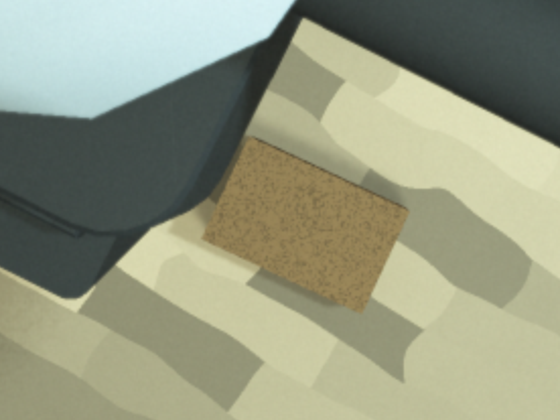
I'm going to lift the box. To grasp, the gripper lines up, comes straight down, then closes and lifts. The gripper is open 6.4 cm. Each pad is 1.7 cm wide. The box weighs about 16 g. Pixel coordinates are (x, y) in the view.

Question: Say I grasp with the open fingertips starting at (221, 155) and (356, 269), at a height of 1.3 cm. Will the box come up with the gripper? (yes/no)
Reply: no
